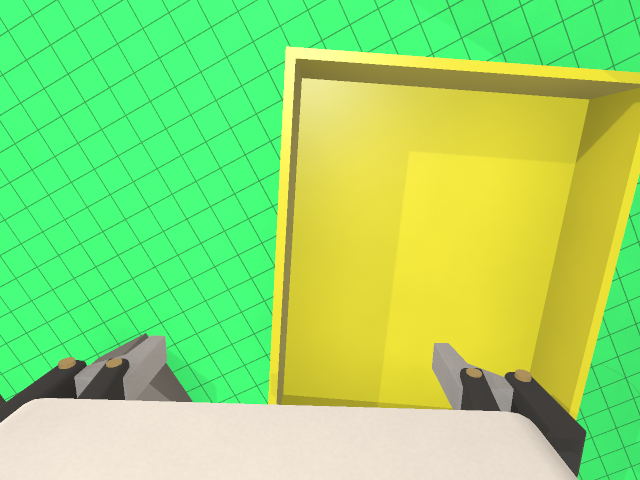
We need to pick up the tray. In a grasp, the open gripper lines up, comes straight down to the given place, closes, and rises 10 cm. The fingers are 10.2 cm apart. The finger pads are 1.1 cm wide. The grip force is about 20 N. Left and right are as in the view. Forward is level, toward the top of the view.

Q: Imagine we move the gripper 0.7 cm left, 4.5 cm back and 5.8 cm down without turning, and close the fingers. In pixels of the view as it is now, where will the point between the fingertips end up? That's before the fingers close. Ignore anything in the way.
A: (295, 372)

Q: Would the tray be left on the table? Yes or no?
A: No
